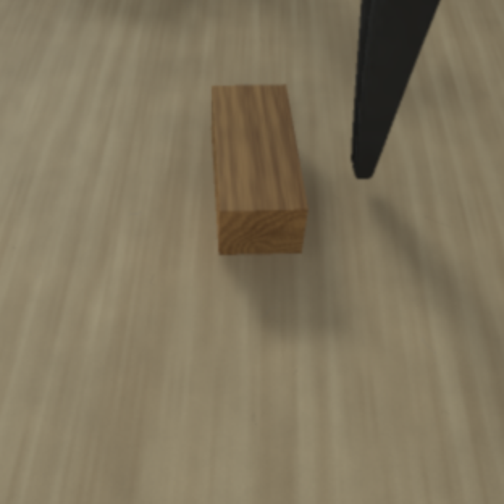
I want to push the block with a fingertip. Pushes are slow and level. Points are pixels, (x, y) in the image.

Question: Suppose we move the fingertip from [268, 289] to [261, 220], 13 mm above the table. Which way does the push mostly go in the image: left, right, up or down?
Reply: up

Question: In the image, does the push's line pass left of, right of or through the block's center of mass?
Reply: Through it

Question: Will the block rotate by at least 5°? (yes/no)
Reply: no
